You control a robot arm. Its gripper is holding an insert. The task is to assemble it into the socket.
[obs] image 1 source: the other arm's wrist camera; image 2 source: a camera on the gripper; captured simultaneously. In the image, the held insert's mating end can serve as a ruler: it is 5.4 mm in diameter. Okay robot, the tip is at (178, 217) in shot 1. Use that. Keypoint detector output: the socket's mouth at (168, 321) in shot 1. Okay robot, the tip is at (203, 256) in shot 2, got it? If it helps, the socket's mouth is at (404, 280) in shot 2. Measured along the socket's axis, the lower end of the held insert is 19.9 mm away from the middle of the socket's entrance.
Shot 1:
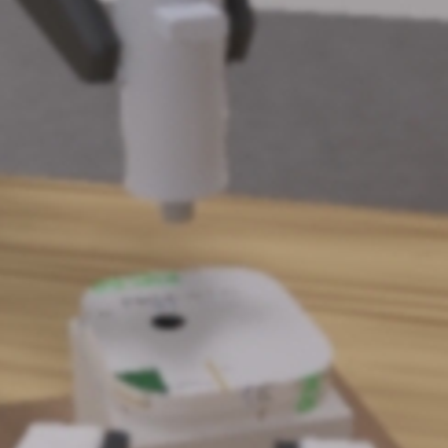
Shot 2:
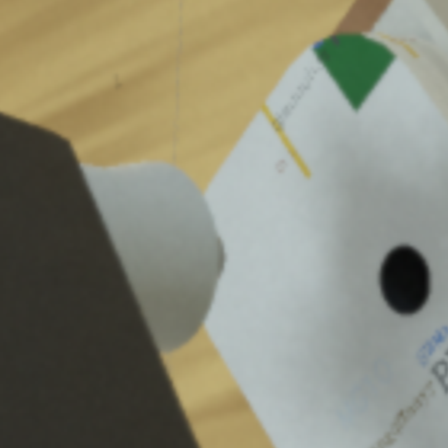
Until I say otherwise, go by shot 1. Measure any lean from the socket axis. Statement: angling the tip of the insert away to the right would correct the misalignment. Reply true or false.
false
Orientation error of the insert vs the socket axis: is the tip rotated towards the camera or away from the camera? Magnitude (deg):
1° away
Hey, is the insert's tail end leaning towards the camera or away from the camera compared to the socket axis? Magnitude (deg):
1° towards
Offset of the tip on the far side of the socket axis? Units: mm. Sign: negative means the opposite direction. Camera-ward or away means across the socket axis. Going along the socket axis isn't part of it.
-4.0
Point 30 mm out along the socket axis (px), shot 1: (167, 144)
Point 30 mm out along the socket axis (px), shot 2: (132, 300)
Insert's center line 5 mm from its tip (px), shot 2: (157, 257)
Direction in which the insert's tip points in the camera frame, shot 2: [0.78, -0.02, 0.62]
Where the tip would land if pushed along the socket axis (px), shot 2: (377, 246)
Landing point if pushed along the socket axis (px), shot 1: (177, 333)
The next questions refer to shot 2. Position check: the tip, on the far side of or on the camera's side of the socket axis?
Far side
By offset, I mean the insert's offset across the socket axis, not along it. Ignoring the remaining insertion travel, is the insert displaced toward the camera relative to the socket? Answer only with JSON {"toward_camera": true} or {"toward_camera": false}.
{"toward_camera": false}
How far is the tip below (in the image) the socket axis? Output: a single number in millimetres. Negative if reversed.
-3.1
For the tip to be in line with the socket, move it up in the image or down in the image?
Down
